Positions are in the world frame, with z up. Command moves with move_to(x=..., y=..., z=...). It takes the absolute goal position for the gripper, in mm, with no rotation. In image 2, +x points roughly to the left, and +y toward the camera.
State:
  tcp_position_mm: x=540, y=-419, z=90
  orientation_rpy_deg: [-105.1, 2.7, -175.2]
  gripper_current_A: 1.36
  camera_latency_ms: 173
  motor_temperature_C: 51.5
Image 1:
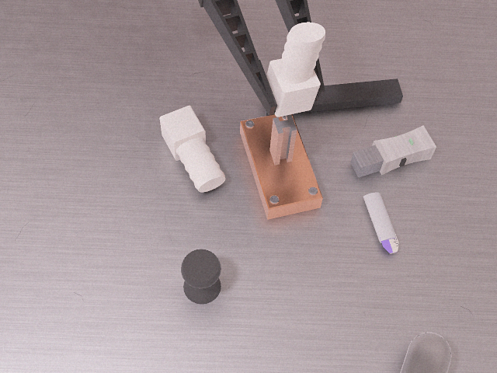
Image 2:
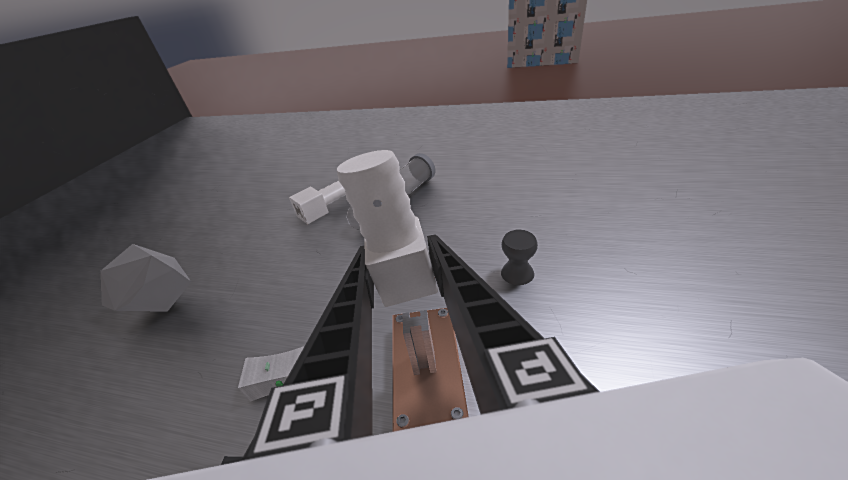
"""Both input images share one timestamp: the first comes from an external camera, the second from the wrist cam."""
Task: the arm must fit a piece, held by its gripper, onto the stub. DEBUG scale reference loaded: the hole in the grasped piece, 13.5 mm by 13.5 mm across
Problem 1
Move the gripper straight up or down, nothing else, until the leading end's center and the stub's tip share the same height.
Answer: move_to(x=540, y=-419, z=62)
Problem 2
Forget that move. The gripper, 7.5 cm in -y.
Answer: move_to(x=540, y=-494, z=90)
